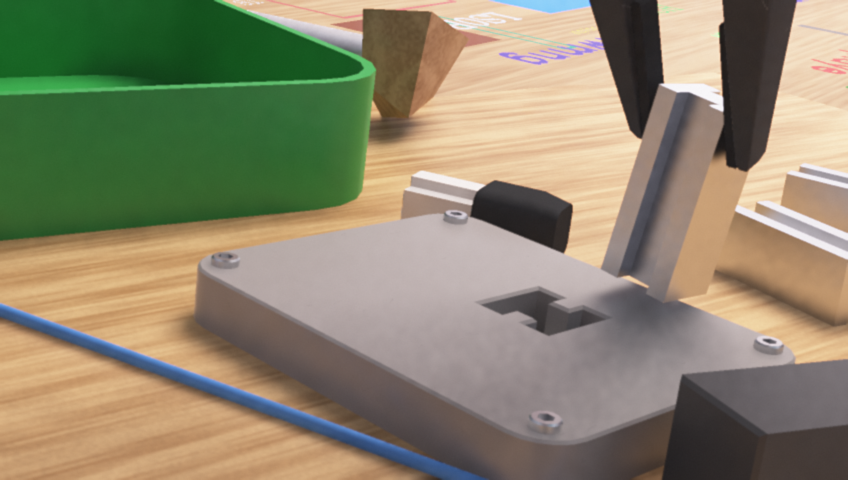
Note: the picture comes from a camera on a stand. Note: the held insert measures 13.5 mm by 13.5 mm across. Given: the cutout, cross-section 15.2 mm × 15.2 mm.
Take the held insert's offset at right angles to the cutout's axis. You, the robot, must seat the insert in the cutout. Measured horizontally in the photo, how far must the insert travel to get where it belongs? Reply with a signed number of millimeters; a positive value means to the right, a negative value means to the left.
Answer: -17.3 mm
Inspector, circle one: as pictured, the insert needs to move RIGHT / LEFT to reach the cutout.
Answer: Left
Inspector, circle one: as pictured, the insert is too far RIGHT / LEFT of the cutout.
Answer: Right
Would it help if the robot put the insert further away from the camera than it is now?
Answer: No
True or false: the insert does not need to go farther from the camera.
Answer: True
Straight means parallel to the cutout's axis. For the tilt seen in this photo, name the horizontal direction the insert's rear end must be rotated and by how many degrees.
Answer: Left, 7.8°
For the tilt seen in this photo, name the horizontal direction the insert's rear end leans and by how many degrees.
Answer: Right, 7.8°
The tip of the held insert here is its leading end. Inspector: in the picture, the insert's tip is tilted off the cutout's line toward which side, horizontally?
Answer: Left
